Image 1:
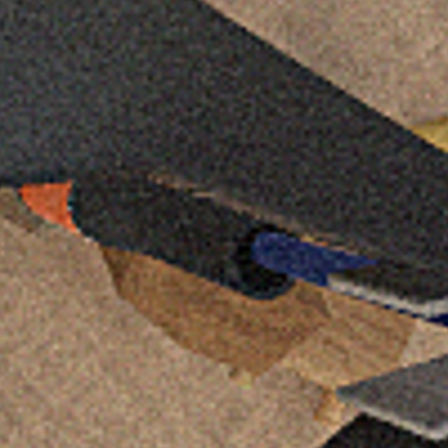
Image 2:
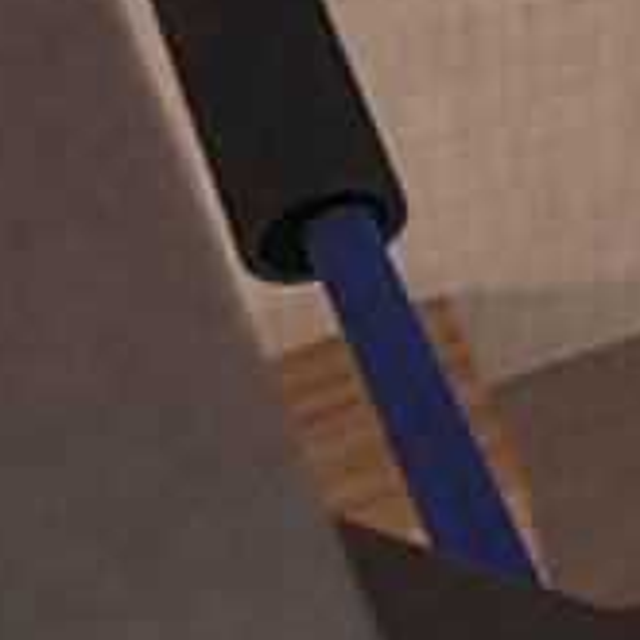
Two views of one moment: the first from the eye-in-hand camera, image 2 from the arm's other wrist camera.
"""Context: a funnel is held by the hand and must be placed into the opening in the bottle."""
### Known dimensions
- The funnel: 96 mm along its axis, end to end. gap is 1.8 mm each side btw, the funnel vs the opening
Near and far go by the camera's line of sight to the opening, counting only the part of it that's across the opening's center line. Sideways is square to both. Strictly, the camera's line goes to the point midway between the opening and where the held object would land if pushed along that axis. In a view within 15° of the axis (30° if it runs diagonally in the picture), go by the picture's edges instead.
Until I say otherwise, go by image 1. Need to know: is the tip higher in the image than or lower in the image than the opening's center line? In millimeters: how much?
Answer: 1 mm higher

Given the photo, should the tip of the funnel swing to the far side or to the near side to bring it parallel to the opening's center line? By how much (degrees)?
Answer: 5.9° to the far side

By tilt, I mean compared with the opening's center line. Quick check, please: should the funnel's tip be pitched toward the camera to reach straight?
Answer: No
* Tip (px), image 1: x=266, y=249
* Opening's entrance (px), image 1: x=266, y=258
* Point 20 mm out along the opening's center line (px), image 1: x=342, y=282
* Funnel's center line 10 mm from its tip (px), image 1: x=308, y=262
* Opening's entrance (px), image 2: x=325, y=233
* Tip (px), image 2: x=336, y=225
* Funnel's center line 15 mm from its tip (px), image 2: x=416, y=405
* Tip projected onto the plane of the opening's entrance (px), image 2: x=335, y=221
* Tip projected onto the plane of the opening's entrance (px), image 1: x=265, y=248

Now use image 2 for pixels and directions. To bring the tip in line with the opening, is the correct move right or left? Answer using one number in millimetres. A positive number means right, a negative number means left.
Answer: -1
